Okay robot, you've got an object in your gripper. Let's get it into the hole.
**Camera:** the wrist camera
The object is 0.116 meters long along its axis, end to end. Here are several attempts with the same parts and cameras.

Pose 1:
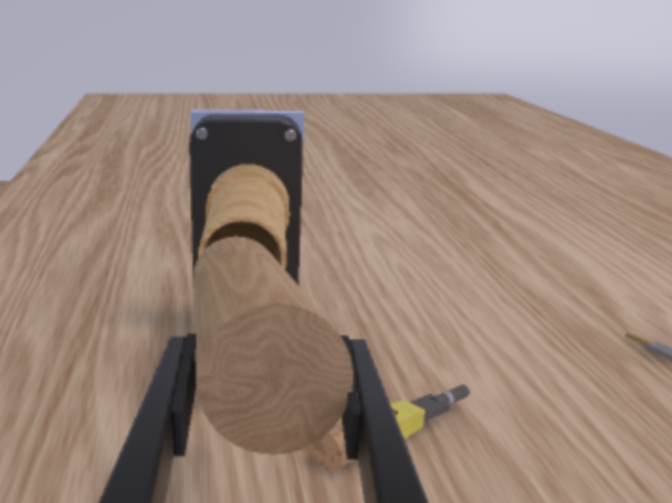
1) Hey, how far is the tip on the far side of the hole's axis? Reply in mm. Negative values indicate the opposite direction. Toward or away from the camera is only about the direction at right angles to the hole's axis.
-3.0
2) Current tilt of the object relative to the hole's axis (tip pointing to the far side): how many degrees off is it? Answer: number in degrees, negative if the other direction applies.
11.9
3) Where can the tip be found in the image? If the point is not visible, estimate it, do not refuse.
[236, 280]

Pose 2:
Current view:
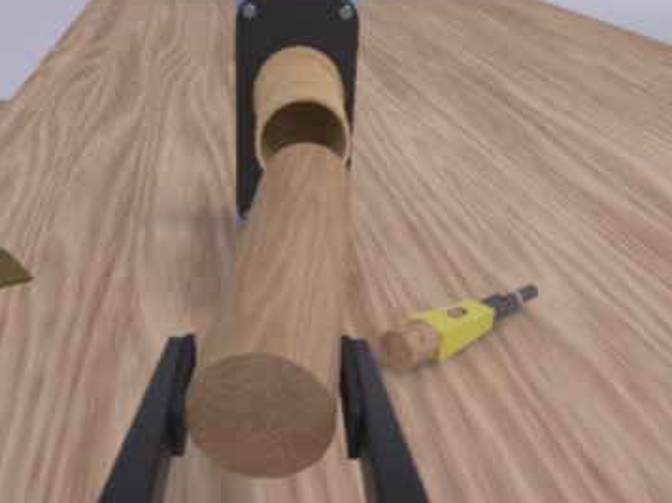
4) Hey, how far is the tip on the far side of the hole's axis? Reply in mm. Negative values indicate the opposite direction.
6.1
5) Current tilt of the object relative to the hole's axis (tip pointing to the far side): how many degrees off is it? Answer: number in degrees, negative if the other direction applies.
-0.6
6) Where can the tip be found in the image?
[306, 188]

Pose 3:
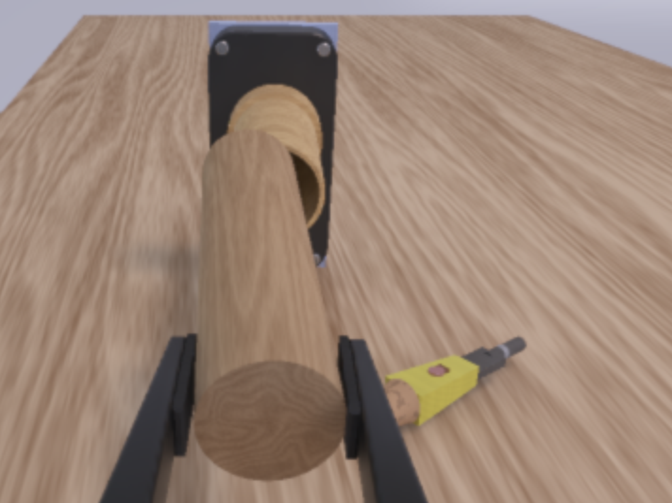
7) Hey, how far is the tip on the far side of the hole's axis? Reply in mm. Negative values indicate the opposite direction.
-6.1
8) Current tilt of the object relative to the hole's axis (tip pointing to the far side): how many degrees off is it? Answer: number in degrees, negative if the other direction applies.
-4.2
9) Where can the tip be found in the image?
[248, 174]
